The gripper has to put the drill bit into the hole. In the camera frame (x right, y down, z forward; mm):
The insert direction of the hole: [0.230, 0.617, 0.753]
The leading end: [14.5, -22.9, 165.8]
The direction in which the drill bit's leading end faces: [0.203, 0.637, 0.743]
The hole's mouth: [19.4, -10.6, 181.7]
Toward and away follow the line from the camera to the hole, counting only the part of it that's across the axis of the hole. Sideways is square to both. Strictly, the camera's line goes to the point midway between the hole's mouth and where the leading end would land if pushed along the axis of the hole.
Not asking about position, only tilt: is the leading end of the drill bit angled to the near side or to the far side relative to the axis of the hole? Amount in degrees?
near side, 1°
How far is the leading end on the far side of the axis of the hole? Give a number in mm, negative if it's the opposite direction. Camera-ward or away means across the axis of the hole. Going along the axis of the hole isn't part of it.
-0.6
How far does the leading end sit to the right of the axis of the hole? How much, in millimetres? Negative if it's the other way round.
-0.2
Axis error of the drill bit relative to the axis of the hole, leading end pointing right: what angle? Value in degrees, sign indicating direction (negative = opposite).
-2
